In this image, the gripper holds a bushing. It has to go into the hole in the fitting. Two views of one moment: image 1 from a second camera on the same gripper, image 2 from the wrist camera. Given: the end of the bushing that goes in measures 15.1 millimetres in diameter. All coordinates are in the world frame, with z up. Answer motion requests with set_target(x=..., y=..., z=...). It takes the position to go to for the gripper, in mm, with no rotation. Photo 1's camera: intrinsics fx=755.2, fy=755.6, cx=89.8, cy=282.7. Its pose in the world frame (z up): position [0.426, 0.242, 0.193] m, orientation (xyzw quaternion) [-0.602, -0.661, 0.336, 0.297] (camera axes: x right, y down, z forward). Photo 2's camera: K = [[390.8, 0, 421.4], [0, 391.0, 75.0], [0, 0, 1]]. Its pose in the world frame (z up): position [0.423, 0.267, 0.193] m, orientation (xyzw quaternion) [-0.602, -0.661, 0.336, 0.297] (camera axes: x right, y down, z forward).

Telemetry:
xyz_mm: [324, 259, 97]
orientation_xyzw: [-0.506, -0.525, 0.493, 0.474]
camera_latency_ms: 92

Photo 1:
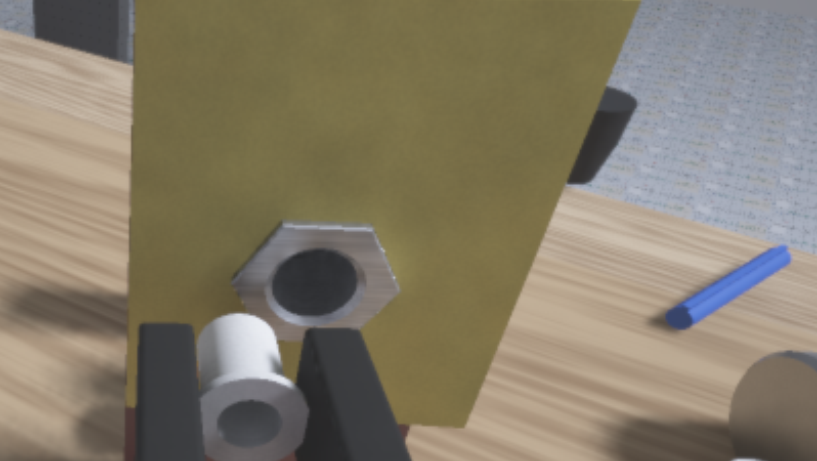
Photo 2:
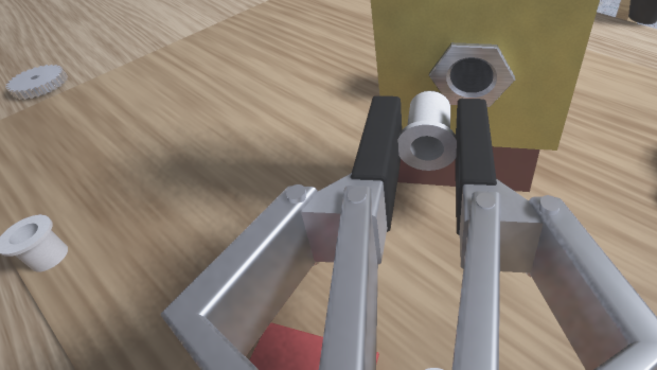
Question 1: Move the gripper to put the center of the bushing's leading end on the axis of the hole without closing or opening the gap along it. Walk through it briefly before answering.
Now at [324, 259, 97]
Move by [0, 15, 8]
x: 324 + 0 = 324
y: 259 + 15 = 274
z: 97 + 8 = 105
Answer: set_target(x=324, y=274, z=105)
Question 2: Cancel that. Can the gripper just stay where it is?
set_target(x=324, y=259, z=97)
